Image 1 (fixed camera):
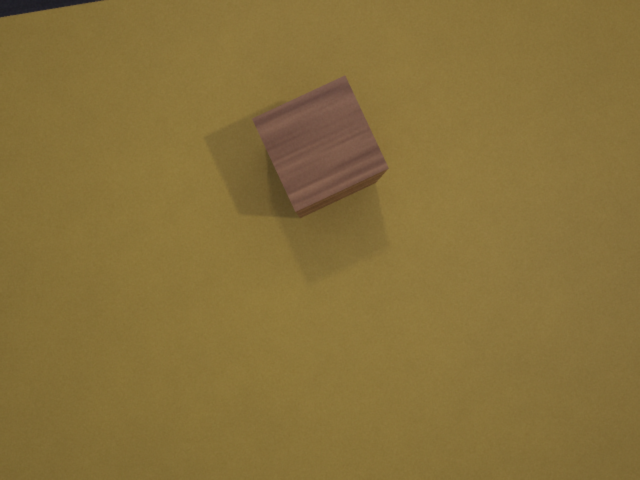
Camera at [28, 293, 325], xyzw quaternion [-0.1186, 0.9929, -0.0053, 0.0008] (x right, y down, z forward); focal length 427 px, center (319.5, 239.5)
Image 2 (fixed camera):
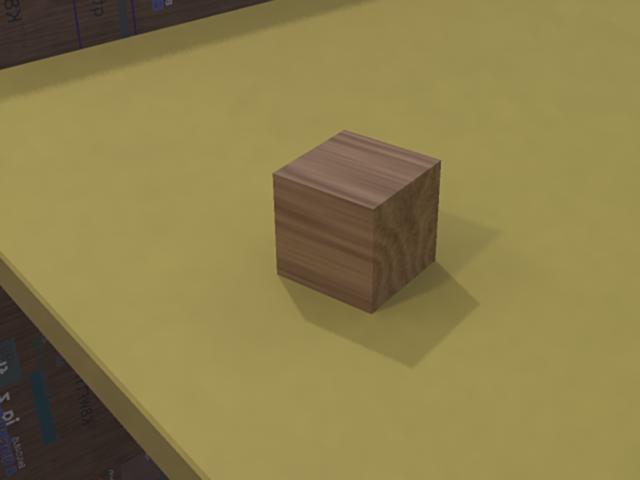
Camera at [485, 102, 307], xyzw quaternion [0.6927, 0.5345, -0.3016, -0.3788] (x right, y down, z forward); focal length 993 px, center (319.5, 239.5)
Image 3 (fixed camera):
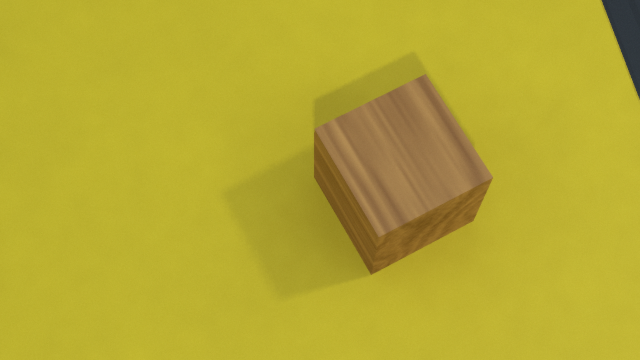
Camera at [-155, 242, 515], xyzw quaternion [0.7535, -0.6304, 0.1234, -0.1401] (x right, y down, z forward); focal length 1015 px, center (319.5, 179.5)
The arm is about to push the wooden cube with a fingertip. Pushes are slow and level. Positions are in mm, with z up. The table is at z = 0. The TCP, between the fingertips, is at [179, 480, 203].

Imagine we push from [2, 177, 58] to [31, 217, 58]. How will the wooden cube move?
It slides along with almost no turn.

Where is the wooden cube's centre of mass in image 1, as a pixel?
[320, 154]
